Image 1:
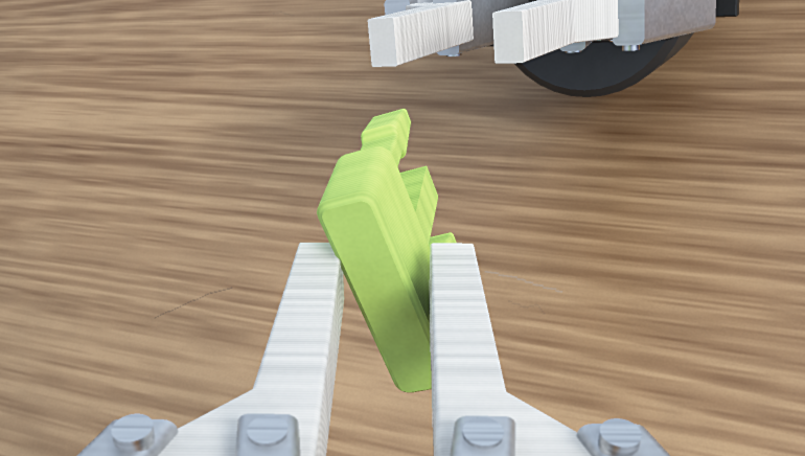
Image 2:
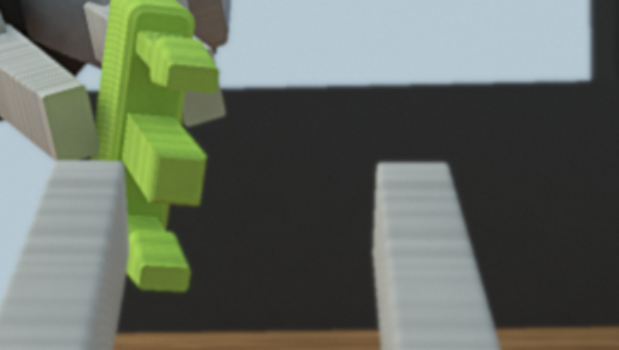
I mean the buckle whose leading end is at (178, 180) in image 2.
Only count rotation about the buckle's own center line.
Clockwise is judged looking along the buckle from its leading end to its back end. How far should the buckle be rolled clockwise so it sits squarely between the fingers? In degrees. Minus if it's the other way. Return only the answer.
-20
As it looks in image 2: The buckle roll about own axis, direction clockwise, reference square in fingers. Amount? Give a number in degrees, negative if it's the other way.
20
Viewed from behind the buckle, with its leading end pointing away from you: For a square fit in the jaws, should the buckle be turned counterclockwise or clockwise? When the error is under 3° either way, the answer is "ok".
clockwise
